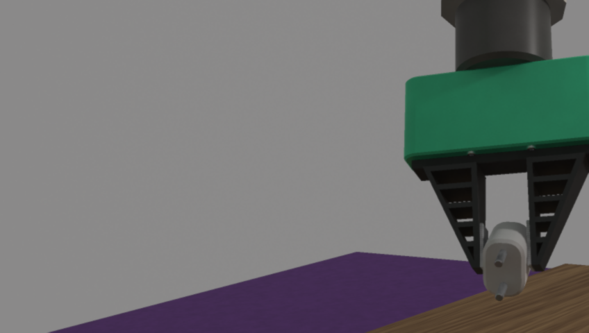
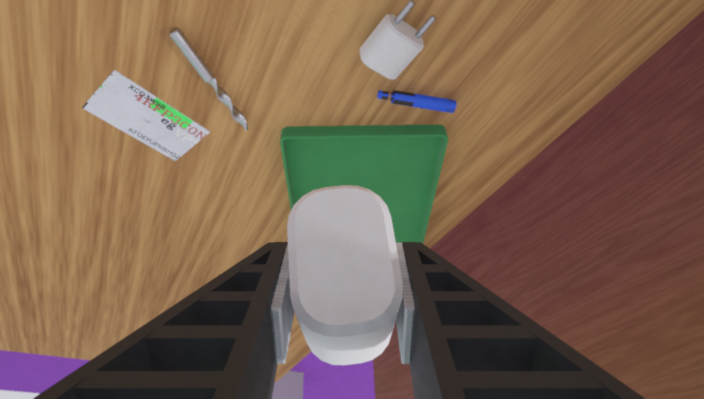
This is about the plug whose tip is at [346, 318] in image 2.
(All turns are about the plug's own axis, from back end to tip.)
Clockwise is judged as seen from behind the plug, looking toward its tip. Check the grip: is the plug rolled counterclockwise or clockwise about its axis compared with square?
Counterclockwise
